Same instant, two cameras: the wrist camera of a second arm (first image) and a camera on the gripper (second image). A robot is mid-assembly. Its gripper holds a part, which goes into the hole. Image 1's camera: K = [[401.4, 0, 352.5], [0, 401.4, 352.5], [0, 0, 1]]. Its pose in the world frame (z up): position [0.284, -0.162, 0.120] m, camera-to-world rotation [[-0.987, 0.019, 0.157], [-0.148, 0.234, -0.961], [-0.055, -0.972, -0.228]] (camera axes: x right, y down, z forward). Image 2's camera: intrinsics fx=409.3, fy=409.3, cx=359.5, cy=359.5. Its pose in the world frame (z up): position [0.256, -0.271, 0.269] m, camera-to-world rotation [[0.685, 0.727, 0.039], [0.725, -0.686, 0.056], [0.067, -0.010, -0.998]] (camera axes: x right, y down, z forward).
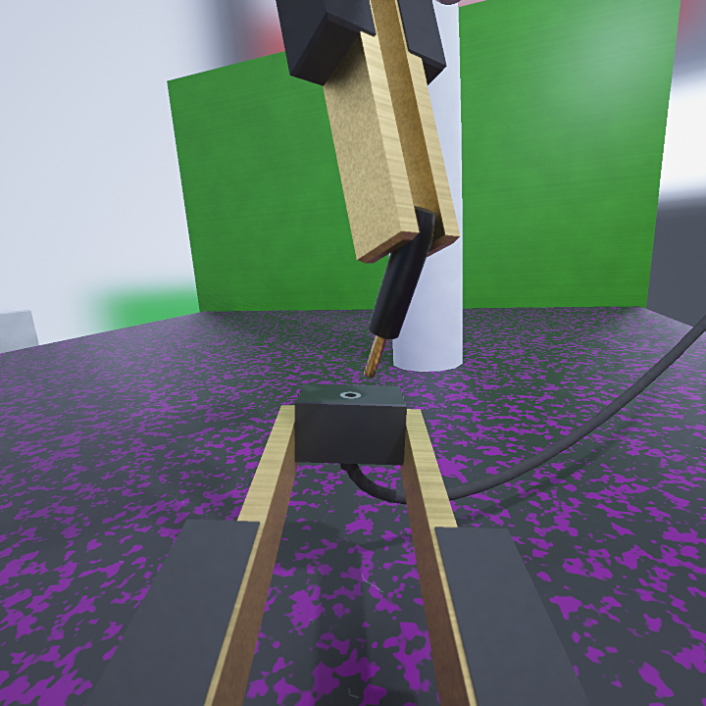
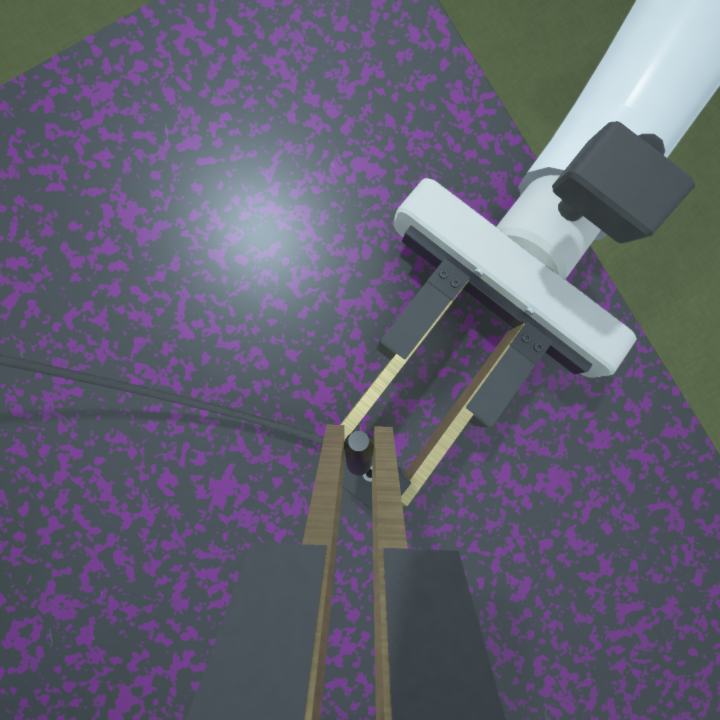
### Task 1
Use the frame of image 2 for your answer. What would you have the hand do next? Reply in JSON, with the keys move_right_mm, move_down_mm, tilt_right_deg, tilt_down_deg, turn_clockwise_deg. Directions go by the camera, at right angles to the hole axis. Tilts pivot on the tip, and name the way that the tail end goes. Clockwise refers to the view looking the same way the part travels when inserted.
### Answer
{"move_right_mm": 5.2, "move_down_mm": 3.3, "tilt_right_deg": -1, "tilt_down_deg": 22, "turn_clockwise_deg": 0}
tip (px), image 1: (368, 375)
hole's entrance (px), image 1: (350, 395)
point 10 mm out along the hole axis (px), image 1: (351, 367)
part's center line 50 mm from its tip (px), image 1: (414, 235)
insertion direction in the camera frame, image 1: [-0.03, 0.98, 0.21]
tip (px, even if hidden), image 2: (359, 469)
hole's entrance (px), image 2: (370, 473)
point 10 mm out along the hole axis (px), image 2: (370, 478)
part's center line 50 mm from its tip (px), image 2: (358, 445)
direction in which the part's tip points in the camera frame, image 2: [0.00, 0.41, 0.91]
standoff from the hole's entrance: 7 mm
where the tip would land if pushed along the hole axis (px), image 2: (359, 466)
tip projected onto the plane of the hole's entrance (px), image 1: (368, 395)
